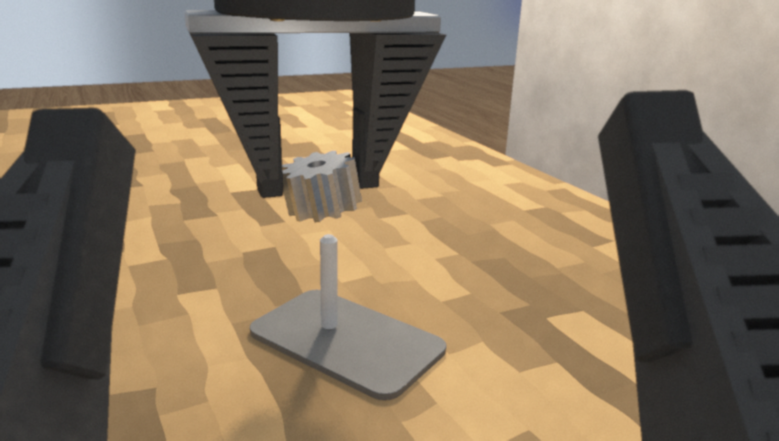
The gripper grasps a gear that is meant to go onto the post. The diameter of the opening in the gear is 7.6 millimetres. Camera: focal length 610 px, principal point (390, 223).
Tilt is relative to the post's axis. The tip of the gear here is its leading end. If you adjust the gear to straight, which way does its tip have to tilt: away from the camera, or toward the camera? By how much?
Toward the camera, 2 degrees
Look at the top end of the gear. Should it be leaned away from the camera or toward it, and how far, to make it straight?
Away from the camera, 2 degrees
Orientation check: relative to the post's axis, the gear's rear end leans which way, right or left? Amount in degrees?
left, 10°
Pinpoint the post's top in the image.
(328, 236)
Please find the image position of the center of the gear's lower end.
(325, 206)
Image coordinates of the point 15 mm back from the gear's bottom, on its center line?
(318, 171)
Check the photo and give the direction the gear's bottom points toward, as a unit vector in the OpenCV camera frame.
[0.14, 0.89, 0.43]
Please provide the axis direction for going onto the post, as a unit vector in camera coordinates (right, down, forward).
[-0.03, 0.92, 0.39]
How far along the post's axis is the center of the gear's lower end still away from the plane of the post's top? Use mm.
13.0 mm
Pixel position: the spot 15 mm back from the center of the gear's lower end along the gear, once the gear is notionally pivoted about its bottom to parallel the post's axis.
(324, 170)
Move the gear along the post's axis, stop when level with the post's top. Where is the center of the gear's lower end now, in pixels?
(325, 235)
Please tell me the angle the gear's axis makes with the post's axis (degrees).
10°
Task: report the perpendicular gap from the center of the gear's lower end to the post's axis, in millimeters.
1.5 mm
